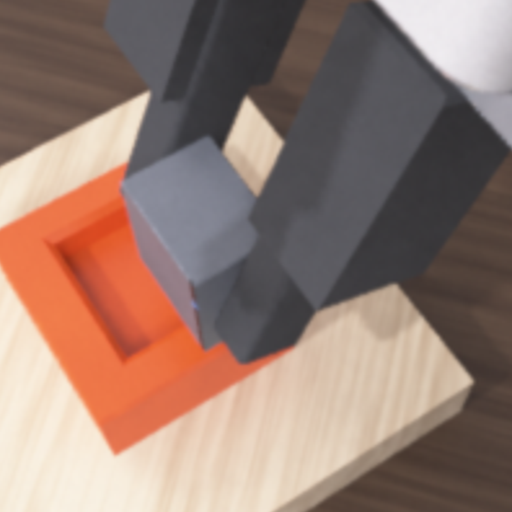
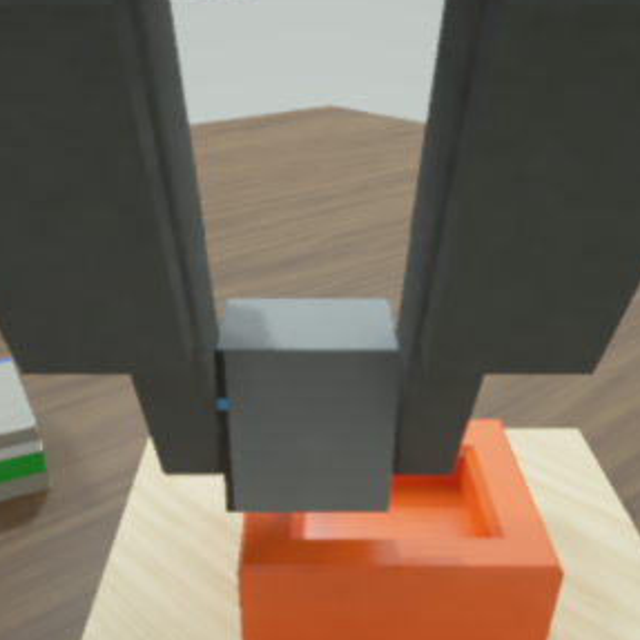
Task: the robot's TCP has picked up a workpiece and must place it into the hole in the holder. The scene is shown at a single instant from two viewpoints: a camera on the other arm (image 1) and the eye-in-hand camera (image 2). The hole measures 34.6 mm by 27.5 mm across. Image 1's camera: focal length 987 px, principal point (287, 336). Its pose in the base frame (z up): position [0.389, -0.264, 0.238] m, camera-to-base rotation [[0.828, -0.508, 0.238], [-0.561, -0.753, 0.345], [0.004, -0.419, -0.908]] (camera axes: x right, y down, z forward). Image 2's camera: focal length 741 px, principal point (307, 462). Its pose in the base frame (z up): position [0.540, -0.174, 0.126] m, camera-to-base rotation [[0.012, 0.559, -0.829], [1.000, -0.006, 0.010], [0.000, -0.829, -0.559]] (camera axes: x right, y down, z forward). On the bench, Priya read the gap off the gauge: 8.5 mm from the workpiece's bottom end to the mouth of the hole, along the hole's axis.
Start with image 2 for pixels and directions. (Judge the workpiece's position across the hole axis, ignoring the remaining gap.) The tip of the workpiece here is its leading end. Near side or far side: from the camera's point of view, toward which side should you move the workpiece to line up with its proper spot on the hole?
Far side
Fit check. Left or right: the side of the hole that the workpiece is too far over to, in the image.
Left
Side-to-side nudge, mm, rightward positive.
15 mm
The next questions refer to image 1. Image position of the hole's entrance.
(141, 266)
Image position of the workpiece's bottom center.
(211, 281)
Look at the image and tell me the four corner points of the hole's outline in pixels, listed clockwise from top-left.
(52, 240), (155, 184), (233, 293), (126, 355)
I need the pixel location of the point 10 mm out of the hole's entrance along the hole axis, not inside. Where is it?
(135, 244)
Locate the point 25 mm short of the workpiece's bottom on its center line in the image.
(203, 220)
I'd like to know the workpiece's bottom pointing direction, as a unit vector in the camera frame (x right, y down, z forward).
[0.00, 0.42, 0.91]
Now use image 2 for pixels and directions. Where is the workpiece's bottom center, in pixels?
(307, 479)
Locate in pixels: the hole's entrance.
(390, 487)
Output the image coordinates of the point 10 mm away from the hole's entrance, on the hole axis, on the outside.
(393, 444)
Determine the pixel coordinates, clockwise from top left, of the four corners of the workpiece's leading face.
(237, 450), (377, 450), (386, 512), (228, 512)
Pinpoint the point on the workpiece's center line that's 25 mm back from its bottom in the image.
(307, 351)
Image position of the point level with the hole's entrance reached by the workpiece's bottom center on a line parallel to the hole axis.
(307, 517)
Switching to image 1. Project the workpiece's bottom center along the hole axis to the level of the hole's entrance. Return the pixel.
(214, 299)
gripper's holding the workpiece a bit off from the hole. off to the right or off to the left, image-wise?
to the right
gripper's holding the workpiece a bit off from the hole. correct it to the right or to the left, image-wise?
to the left
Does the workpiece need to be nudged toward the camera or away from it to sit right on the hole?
Away from it
